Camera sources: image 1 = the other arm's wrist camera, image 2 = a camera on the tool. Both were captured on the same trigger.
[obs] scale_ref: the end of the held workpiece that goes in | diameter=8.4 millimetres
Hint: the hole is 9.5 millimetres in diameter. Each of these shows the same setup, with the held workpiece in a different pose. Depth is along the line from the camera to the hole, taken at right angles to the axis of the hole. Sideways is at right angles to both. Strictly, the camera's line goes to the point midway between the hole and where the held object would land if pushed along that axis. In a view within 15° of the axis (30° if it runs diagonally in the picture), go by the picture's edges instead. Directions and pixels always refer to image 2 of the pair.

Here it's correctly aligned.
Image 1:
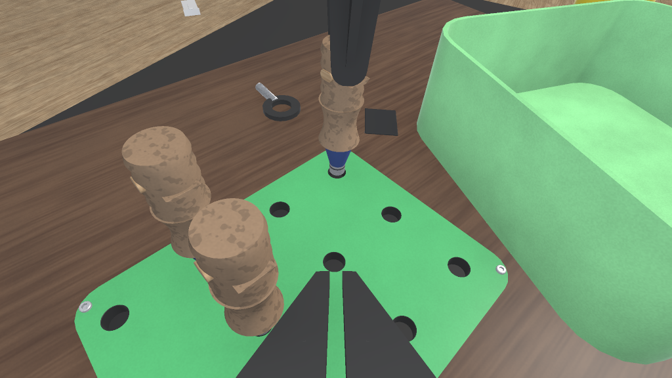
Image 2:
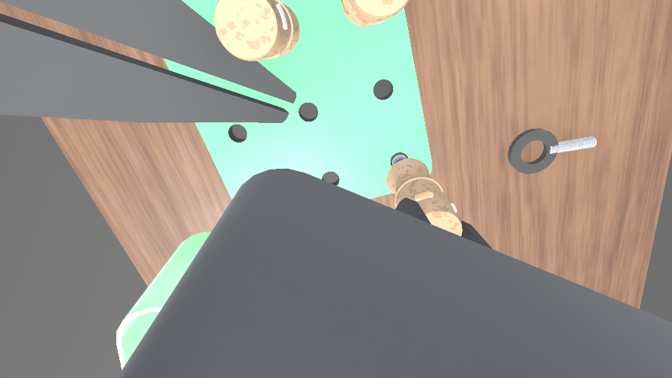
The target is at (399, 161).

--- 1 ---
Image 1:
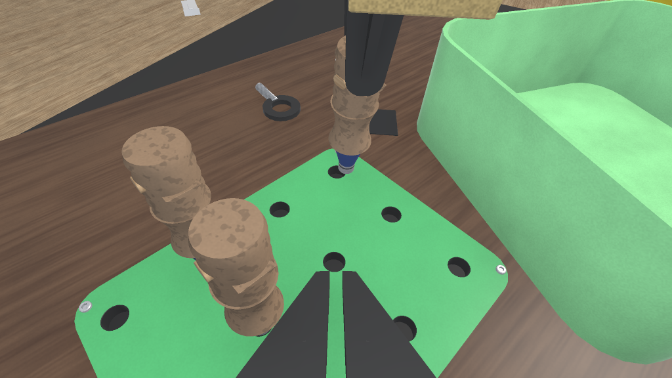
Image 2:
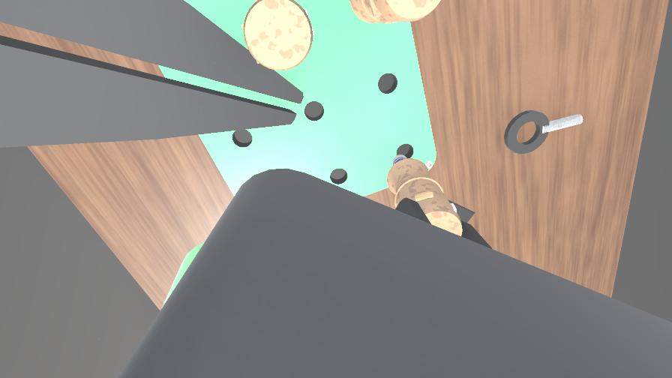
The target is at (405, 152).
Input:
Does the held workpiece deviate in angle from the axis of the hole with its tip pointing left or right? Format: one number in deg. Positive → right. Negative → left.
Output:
7
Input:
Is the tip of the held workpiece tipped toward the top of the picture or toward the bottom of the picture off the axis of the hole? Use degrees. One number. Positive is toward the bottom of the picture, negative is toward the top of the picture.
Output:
2
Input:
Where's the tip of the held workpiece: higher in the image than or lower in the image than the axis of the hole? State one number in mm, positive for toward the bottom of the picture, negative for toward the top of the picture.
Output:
2.9
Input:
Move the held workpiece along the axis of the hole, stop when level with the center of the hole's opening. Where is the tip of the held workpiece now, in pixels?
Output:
(396, 157)

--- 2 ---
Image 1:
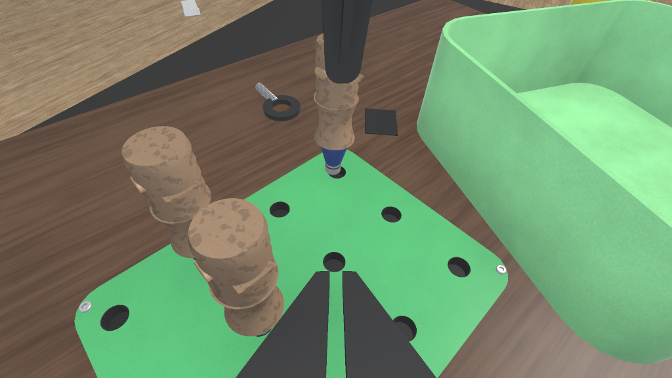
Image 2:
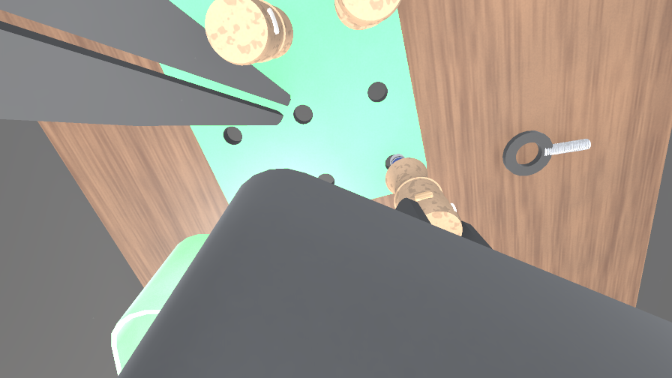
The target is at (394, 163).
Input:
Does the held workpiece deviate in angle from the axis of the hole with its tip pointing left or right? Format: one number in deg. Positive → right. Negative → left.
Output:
-1
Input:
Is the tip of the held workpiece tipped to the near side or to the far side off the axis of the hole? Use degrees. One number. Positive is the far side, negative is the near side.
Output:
-1
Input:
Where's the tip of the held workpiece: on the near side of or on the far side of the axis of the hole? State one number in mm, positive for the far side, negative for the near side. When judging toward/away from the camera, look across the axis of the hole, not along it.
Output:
-0.8
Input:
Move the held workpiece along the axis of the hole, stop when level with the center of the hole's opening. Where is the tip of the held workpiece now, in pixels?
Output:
(397, 160)

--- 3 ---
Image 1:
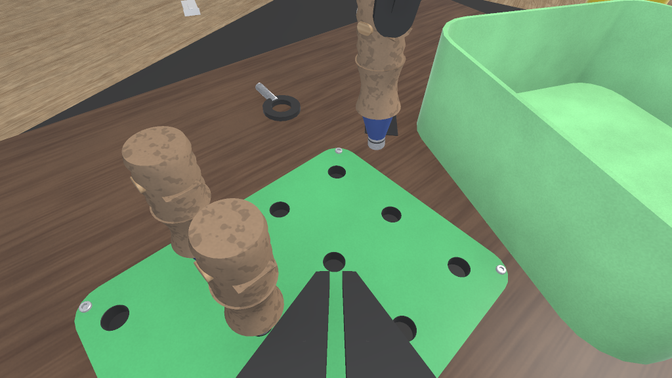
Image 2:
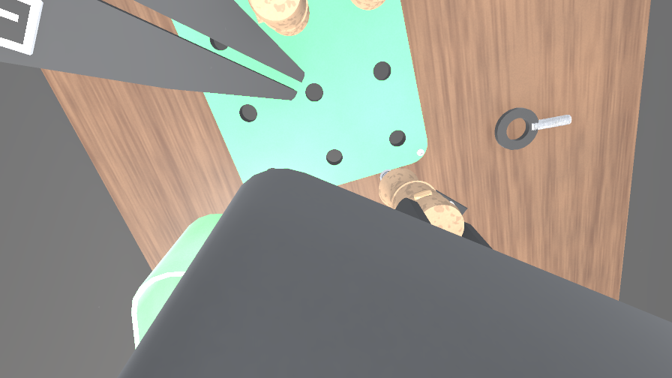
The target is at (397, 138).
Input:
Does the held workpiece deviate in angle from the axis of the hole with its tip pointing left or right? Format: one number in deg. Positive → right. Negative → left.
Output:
-3
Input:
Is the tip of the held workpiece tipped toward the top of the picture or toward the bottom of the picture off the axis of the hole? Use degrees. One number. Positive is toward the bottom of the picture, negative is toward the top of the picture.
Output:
4
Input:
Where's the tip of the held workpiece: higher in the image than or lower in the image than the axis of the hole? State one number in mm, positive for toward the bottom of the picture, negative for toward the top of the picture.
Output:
16.4
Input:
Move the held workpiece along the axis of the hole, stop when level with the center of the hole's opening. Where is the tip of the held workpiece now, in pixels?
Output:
(380, 165)
